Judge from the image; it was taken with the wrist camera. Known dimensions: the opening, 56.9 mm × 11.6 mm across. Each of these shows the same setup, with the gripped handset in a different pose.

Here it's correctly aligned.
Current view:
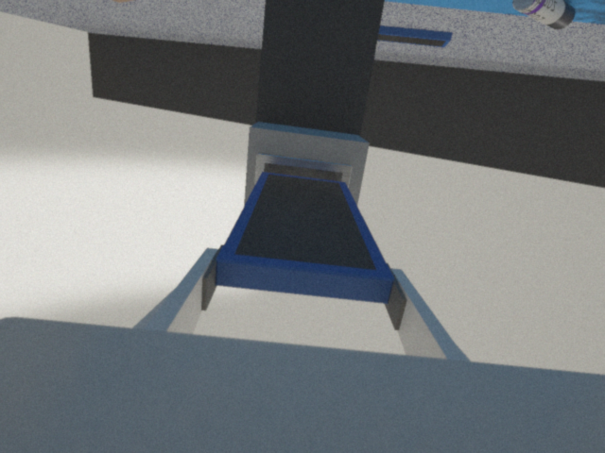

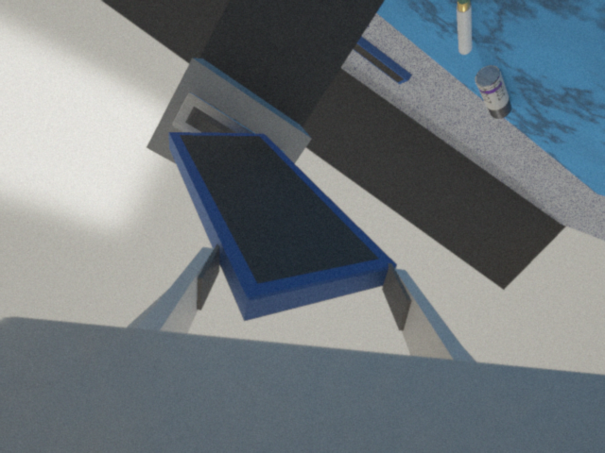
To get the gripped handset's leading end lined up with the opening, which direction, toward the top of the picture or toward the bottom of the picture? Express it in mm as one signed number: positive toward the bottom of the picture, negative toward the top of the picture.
3.9
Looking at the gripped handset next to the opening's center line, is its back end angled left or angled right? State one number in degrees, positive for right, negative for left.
18.1
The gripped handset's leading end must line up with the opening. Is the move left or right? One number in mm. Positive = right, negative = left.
5.9
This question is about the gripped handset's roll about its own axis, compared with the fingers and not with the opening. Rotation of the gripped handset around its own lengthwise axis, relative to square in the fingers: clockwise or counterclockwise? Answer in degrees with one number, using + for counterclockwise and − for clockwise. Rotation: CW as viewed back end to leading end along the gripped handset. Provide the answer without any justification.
-3.4
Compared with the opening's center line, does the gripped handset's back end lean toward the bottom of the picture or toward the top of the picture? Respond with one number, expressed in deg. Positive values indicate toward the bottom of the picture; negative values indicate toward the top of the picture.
11.0
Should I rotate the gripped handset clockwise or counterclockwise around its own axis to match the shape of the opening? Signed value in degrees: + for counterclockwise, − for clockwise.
-26.7
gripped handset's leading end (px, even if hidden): (218, 140)
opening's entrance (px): (231, 139)
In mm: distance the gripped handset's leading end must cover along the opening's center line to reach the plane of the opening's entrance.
Unclear from nearly end-on: about 6 to 30 mm. A side view would help.

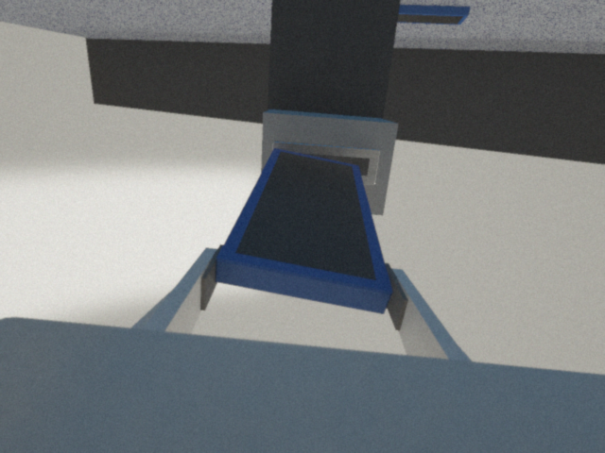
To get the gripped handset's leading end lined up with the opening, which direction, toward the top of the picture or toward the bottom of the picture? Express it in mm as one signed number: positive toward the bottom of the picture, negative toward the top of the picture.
0.8
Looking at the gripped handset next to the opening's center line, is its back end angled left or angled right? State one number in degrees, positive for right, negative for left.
-3.7
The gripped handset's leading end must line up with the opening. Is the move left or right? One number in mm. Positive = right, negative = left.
6.6
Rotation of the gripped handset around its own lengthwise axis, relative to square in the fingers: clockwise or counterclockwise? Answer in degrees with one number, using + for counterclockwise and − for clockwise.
-3.7
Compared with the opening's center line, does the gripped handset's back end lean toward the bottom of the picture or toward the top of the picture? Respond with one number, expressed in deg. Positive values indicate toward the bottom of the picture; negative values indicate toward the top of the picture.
6.7
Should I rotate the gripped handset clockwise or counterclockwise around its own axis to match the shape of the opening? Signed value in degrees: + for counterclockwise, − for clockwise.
6.8
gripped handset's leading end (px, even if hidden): (315, 163)
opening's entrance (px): (325, 163)
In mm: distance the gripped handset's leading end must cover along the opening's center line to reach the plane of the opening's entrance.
Unclear from nearly end-on: about 0 to 13 mm. A side view would help.

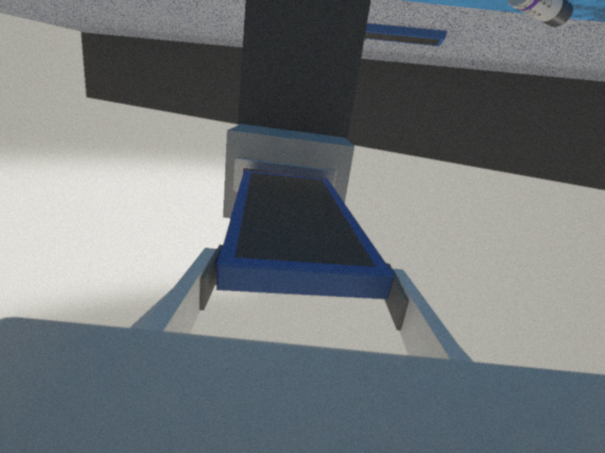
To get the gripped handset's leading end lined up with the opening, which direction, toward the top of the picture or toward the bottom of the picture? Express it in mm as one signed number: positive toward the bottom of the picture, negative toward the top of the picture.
2.3
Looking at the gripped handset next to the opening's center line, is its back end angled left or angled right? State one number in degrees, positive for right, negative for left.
5.4
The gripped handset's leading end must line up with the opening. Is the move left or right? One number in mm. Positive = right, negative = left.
-1.6
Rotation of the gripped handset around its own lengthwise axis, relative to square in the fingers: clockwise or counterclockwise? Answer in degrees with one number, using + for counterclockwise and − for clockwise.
0.0
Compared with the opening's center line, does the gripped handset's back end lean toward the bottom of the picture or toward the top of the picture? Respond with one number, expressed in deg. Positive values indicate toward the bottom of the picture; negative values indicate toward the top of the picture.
0.8
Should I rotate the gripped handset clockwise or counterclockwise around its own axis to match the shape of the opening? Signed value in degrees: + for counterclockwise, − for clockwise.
0.0
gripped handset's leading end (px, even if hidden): (285, 181)
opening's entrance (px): (284, 181)
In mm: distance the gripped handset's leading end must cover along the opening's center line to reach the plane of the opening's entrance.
Unclear from nearly end-on: about 0 to 21 mm. A side view would help.
